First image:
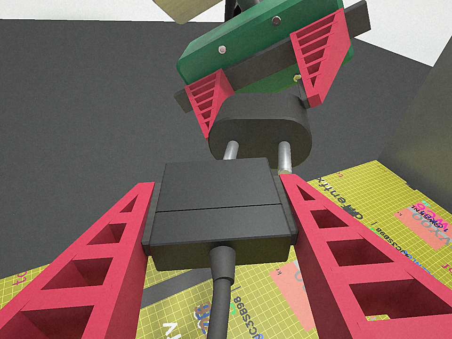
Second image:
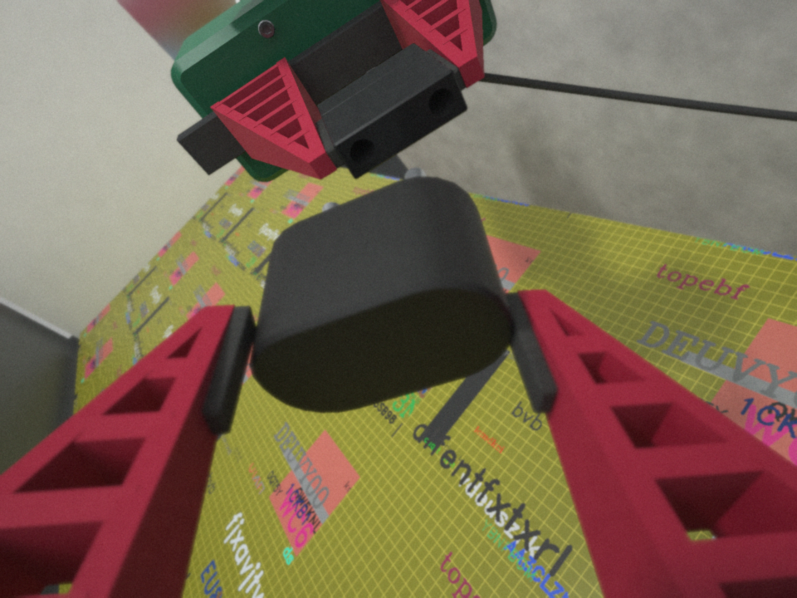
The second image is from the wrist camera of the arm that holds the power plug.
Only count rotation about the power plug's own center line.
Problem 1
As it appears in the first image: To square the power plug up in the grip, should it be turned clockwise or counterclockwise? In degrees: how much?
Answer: counterclockwise, 23.0°

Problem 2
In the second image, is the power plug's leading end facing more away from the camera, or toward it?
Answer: away

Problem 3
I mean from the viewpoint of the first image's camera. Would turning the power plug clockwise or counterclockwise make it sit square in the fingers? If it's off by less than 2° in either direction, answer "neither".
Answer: counterclockwise
